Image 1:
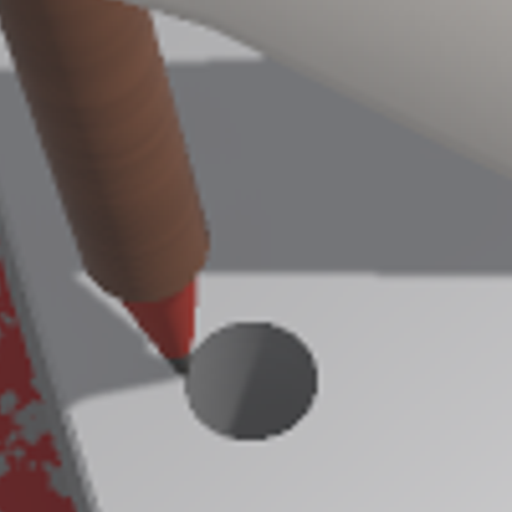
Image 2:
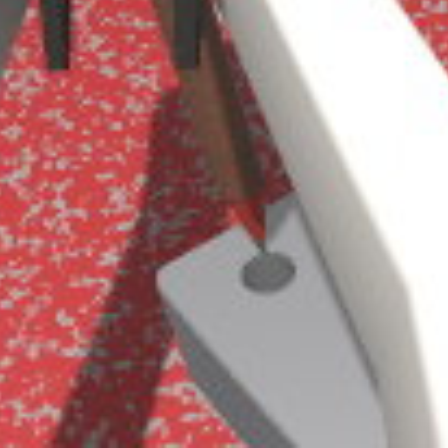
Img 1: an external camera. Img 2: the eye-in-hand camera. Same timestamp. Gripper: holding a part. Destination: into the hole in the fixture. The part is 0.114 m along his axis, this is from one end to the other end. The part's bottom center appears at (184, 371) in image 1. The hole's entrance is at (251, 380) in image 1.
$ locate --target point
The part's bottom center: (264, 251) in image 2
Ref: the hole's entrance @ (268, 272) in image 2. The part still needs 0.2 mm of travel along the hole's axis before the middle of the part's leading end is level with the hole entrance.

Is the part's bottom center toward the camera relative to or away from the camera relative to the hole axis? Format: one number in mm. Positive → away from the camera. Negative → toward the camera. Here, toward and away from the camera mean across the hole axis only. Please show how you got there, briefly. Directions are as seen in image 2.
Image 2: bottom at (264, 251), hole at (268, 272)
Image 1: bottom at (184, 371), hole at (251, 380)
Let g be the gap along the axis, d the offset away from image 2's camera, and s the offset to the right in image 2
s ≈ 0.1 mm
In image 2 it looks 3.4 mm out along the axis: 0.58 g + 0.81 d = 3.4
In image 1 it looks -4.0 mm across the axis (right is positive): -0.97 d + 0.23 s = -4.0
Solving: g = 0.1 mm, d = 4.1 mm
Final answer: 4.1
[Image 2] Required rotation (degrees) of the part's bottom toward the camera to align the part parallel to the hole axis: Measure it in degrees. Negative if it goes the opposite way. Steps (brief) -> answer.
If it were straight, the part would be seen about 37° from end-on
It's seen about 40° from end-on
Its rear end leans 40 - 37 = 3° away from the camera, so its bottom points toward the camera
Final answer: -3
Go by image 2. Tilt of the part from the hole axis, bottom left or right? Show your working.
Bottom at (264, 251)
30 mm back along its center line: (221, 123)
If it were straight, that would be at (234, 128)
The difference has a component of 12.0 px left
At about 7.52 px/mm, that's 12.0 / 7.52 = 1.6 mm
Its rear end leans asin(1.6 / 30) = 3° that way, so its bottom points right
Final answer: right
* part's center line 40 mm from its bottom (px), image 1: (83, 42)
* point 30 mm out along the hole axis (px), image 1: (221, 122)
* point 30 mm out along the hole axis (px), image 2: (239, 150)
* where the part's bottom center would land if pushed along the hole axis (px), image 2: (264, 252)
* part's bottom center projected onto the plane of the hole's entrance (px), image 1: (184, 372)
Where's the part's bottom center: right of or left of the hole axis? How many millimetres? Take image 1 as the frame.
left, 3.9 mm
